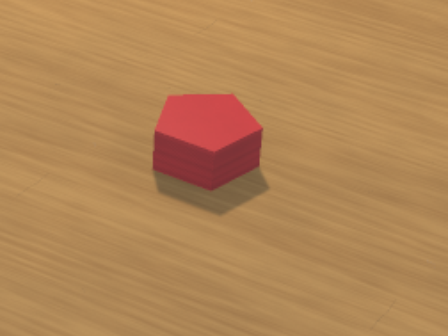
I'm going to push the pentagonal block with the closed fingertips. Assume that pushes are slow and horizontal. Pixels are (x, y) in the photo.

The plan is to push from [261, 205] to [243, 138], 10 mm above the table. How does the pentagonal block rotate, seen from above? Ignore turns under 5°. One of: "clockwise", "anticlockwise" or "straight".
anticlockwise
